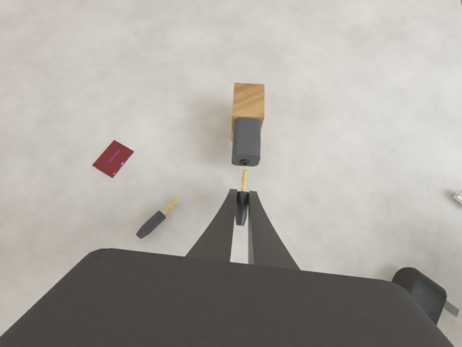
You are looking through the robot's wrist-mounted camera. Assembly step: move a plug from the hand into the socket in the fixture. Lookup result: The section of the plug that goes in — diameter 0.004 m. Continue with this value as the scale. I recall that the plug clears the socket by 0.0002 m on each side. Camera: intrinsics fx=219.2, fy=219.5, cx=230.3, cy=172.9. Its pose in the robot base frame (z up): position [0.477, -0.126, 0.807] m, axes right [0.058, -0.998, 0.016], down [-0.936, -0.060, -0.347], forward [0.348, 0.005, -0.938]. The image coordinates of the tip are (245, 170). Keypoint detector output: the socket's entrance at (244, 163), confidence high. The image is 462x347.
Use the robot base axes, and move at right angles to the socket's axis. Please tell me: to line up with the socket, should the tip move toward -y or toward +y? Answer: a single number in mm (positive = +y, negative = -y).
0.8

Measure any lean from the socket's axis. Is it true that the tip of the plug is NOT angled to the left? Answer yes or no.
yes

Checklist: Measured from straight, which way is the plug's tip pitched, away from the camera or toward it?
The tip is pitched 6° toward the camera.

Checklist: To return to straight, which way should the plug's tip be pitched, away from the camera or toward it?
The tip should be pitched 6° away from the camera.

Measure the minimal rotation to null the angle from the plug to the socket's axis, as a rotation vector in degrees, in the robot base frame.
[0, 6, 3]

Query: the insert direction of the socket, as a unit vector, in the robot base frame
[1.00, 0.00, 0.00]

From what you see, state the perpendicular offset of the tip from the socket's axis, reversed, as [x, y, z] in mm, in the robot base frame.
[0.0, 0.8, -1.0]

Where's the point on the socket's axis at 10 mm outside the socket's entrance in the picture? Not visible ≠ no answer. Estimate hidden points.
(243, 175)

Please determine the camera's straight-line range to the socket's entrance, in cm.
18.1 cm

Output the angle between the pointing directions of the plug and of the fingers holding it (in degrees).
57°

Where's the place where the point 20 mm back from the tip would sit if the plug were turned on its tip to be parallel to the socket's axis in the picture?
(244, 194)

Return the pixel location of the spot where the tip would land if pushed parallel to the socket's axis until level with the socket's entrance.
(245, 163)
